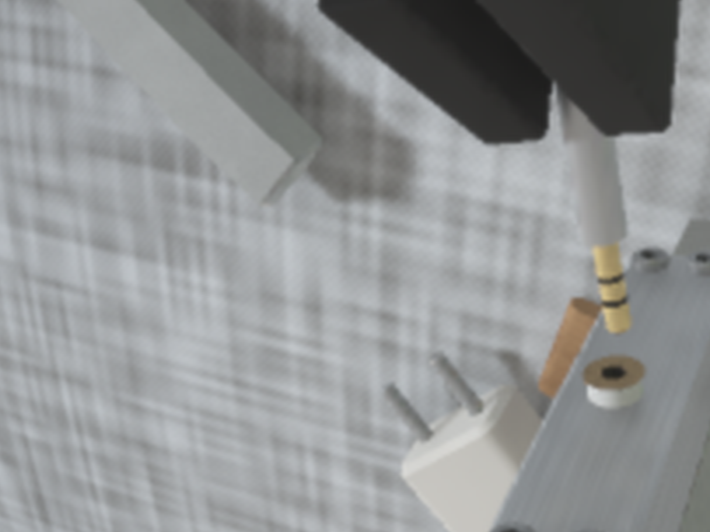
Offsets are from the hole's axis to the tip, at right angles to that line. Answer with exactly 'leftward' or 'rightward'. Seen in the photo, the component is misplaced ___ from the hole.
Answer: rightward
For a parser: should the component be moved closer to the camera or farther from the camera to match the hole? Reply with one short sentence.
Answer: It should be moved farther from the camera.
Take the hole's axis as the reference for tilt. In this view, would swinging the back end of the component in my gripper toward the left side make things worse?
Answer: Yes
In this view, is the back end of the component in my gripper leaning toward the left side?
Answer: Yes
